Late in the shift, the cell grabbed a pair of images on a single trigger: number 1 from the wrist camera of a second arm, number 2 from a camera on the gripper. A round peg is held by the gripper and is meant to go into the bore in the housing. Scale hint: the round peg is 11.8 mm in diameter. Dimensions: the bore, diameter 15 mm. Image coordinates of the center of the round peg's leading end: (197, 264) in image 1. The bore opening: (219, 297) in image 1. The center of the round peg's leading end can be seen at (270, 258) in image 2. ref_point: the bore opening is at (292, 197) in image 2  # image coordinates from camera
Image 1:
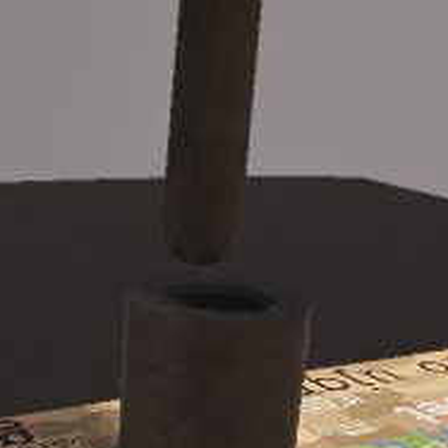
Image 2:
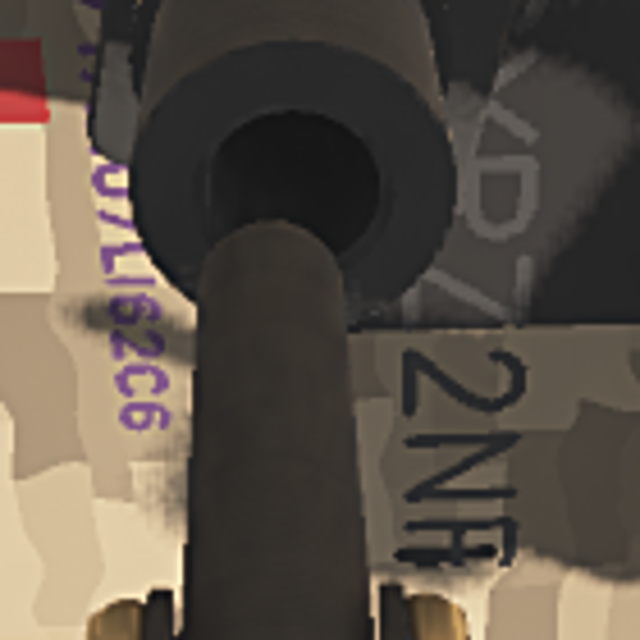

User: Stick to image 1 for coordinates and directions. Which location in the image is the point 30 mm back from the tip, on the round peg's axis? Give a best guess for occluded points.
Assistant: (215, 61)
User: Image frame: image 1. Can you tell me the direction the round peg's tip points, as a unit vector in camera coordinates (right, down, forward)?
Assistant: [-0.08, 0.93, 0.36]
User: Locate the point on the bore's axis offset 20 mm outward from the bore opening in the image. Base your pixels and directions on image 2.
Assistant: (294, 324)
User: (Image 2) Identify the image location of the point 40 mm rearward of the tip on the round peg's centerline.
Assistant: (276, 580)
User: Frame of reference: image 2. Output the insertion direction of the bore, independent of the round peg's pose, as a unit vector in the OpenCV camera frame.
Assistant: [-0.01, -0.56, 0.83]
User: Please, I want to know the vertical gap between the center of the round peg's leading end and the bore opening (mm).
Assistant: 4.8 mm
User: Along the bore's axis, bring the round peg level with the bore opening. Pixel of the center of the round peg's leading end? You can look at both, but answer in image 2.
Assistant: (270, 229)
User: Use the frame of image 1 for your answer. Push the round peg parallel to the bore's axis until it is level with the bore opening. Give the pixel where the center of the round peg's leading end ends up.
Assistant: (195, 295)
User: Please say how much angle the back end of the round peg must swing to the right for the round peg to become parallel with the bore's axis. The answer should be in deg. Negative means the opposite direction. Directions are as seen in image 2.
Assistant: -1
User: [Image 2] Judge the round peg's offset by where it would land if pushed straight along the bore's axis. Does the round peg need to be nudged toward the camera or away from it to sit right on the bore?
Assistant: Toward it
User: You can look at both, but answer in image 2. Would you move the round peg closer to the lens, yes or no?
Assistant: Yes
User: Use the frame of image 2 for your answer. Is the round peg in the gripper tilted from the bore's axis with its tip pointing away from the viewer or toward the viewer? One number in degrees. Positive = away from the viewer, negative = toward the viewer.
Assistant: 0
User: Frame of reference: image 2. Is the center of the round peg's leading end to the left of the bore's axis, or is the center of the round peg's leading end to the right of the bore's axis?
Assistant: Left
